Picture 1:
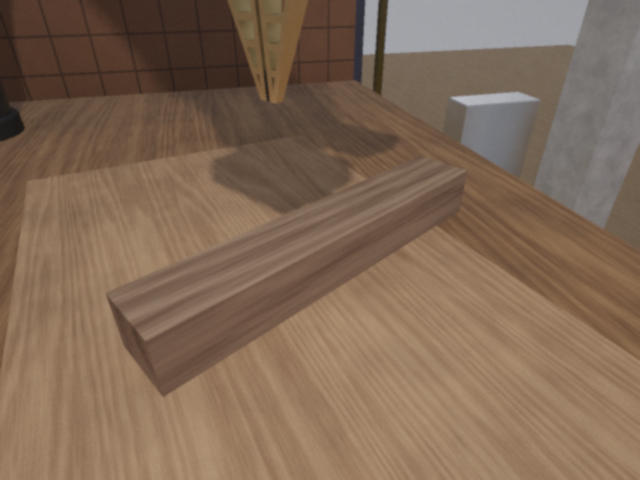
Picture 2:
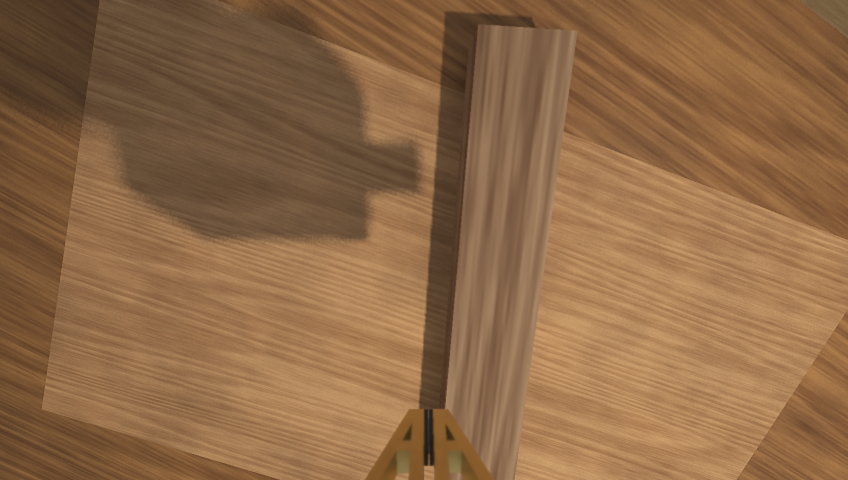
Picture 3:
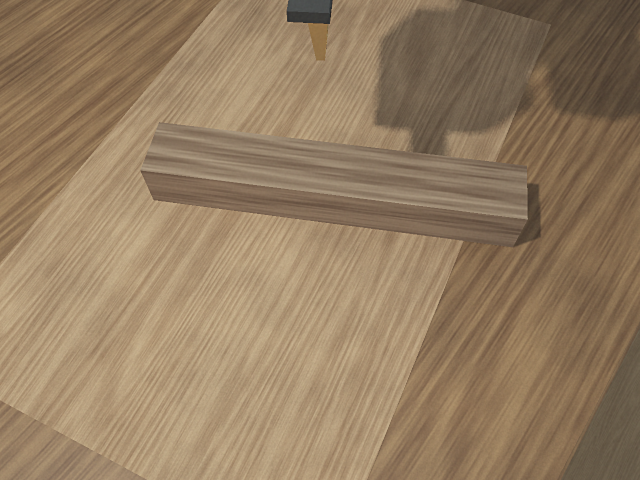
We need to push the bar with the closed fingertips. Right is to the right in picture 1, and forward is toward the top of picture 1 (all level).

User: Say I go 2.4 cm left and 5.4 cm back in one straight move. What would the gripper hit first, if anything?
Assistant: Nothing
